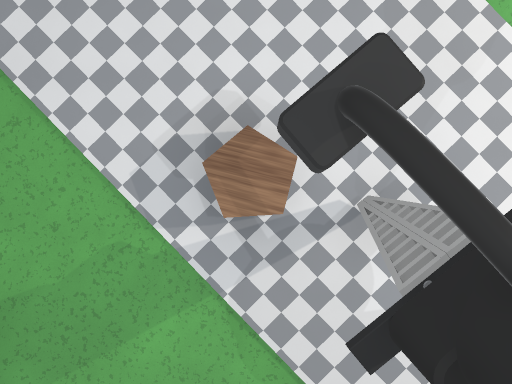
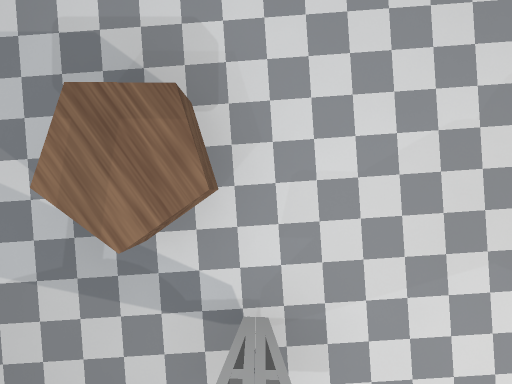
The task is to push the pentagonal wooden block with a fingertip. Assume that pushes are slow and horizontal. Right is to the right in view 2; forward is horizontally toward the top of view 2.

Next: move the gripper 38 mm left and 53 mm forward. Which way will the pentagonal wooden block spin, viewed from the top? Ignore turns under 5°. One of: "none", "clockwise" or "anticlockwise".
none

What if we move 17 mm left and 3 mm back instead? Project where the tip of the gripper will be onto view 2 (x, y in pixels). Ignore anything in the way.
[212, 336]

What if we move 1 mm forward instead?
[255, 327]
